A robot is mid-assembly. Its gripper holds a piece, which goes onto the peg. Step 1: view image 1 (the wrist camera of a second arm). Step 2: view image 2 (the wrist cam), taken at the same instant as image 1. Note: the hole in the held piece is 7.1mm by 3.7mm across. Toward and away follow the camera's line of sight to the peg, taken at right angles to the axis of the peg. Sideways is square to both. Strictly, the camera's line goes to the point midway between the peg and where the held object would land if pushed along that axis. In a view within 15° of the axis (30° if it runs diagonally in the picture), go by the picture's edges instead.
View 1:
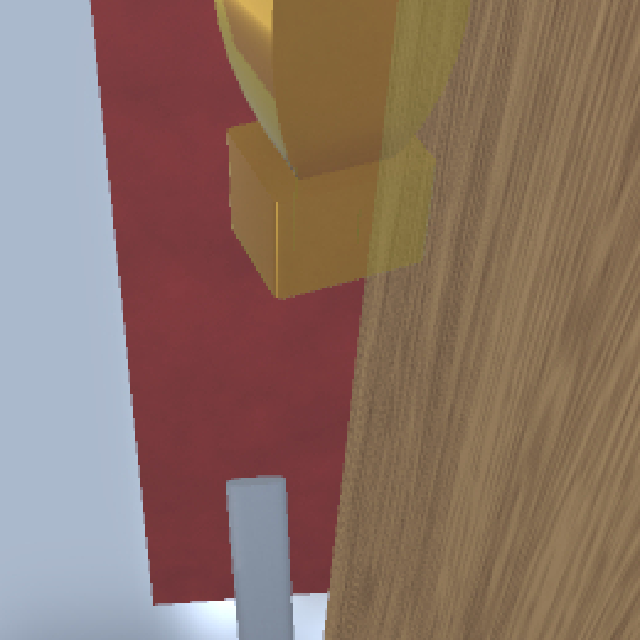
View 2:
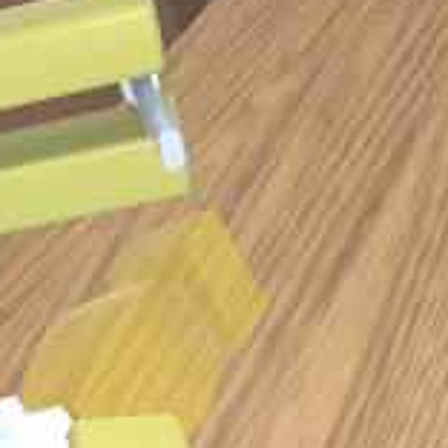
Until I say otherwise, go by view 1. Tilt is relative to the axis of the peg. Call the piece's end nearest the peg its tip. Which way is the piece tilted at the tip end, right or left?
Left

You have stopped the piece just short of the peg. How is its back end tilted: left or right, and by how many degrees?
Right, 3°

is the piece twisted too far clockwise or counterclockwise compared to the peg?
counterclockwise

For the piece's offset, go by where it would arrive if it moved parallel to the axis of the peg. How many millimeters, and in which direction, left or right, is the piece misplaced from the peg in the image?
9 mm, right

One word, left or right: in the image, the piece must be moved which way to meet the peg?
left

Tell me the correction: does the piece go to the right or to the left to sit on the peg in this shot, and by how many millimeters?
To the left, 9 millimeters

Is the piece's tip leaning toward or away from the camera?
It's leaning away from the camera.

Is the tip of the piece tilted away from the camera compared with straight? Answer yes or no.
yes

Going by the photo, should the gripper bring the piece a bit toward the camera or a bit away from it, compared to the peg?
A bit away from the camera, 1 mm.

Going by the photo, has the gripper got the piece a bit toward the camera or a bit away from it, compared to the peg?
A bit toward the camera, 1 mm.

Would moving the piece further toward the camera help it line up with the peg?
No
